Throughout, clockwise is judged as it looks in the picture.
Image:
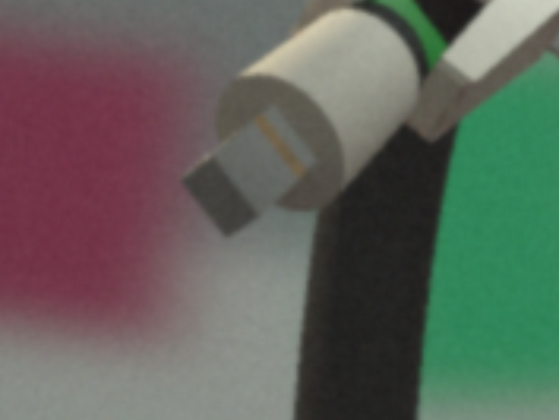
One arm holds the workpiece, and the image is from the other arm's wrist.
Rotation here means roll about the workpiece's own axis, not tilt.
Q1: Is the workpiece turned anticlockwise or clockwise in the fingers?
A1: clockwise
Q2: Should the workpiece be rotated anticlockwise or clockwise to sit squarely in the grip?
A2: anticlockwise
